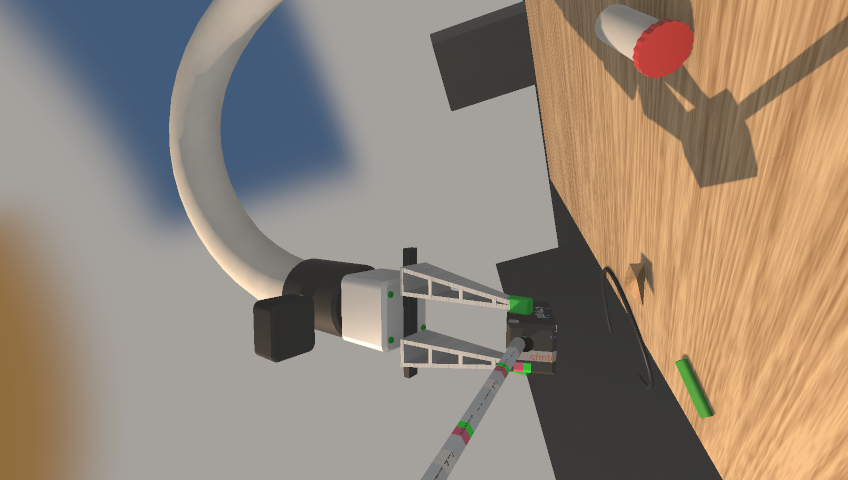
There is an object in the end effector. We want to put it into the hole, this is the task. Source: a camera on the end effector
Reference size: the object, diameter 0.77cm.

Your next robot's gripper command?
Tilt the object's tail end 15° right and 5° toward the camera, pivoting on its leading end. Shift the object 3.5 mm right and 1.4 mm away from the camera. Then push it straight in.
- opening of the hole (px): (525, 344)
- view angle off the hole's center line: 19°
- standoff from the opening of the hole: 1.9 mm
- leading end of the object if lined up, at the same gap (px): (525, 345)
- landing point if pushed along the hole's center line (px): (518, 341)
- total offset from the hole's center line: 3.7 mm
